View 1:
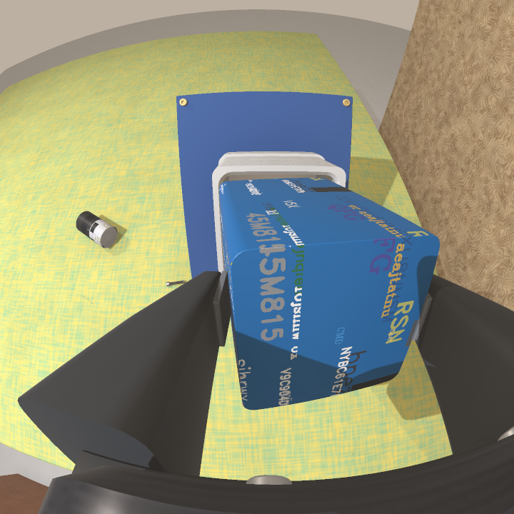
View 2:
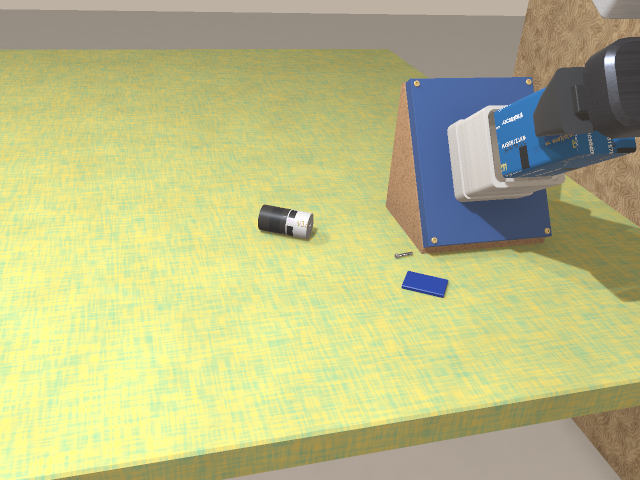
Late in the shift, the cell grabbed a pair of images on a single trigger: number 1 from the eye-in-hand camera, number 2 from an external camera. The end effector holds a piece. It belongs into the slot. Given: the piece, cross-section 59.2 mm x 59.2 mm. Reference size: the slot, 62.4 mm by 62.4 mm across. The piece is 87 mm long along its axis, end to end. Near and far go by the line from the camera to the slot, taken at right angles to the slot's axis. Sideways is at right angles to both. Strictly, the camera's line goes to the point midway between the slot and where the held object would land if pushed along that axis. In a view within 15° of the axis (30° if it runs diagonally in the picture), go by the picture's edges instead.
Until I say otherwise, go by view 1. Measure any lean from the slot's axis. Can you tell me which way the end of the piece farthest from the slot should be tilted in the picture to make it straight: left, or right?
Left
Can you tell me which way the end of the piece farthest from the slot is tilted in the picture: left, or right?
Right
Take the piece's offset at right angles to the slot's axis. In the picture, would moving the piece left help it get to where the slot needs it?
No
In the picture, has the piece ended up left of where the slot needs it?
Yes
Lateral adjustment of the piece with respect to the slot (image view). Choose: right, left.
Right
